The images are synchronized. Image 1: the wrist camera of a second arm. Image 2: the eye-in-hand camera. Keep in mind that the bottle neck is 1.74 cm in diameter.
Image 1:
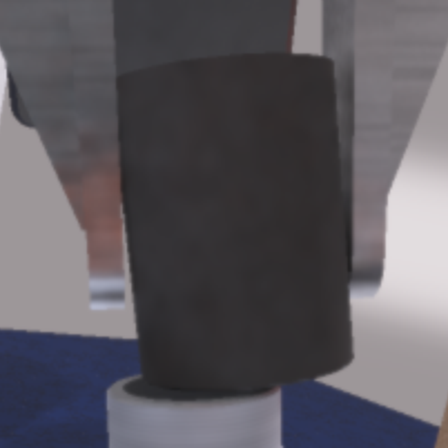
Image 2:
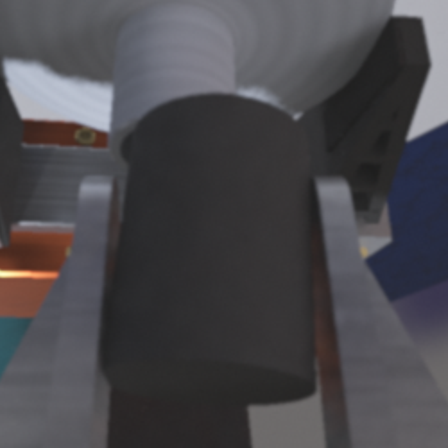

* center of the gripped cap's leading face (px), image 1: x=247, y=366
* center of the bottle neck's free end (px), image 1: x=193, y=384
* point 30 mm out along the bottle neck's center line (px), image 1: x=183, y=73
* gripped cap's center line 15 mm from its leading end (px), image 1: x=234, y=223
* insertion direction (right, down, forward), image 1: [0.03, 0.99, 0.16]
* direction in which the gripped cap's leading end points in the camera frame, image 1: [0.09, 0.98, 0.16]
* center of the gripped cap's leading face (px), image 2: x=219, y=144
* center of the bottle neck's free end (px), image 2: x=173, y=152
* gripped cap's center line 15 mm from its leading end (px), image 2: x=213, y=253
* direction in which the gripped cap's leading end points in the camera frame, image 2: [0.07, -0.85, 0.52]
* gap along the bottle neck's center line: 1 mm
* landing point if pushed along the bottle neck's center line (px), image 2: x=219, y=138
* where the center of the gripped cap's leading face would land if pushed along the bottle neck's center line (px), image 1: x=247, y=374
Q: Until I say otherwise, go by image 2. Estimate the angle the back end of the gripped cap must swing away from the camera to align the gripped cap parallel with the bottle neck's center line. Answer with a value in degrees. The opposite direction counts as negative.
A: 0
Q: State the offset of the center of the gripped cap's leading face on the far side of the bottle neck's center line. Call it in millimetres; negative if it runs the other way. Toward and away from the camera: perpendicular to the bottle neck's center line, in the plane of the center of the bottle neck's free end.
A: -3
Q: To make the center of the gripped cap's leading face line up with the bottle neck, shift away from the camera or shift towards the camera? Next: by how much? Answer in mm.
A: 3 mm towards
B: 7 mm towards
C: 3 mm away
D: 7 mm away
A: C
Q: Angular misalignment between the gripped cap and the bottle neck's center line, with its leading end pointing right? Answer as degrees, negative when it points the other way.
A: 4
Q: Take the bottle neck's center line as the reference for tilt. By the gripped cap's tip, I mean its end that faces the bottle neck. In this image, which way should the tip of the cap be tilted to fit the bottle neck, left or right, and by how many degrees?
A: Left, 4 degrees
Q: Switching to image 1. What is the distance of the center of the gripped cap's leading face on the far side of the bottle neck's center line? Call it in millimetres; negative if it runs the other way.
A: 4
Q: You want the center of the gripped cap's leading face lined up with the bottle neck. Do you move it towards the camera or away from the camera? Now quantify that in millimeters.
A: 4 mm towards
